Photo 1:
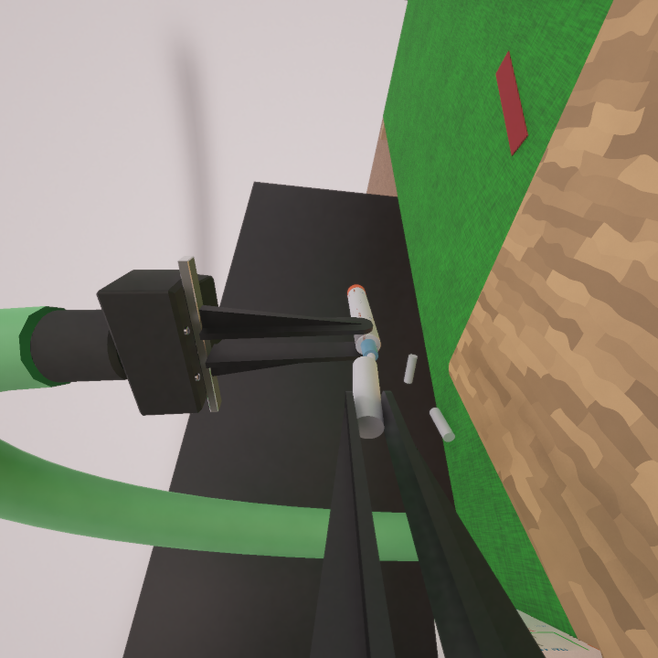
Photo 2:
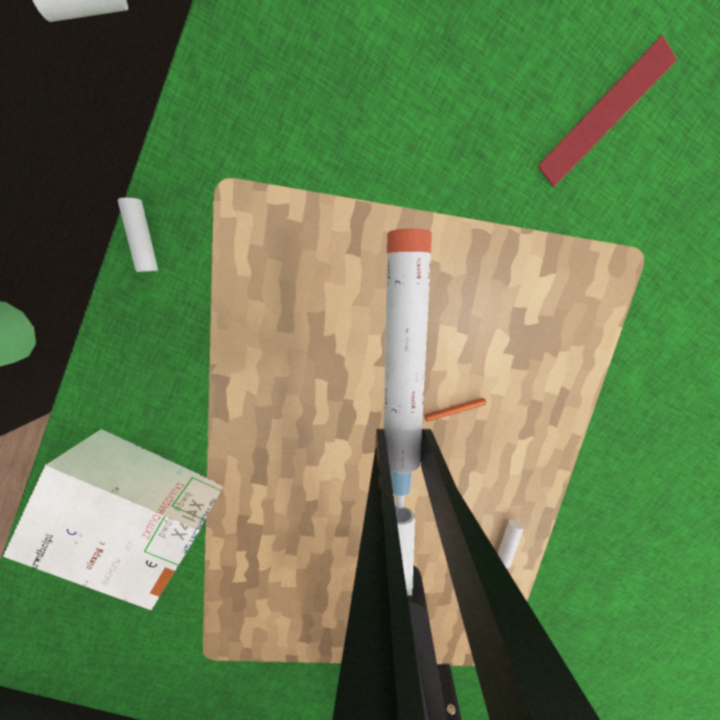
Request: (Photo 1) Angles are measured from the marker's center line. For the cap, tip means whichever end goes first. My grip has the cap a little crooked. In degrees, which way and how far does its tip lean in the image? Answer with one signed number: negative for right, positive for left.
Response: -4.3°

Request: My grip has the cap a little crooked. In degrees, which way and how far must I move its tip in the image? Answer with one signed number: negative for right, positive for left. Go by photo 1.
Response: 4.3°

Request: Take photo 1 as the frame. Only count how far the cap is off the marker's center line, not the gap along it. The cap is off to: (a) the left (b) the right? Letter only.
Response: a
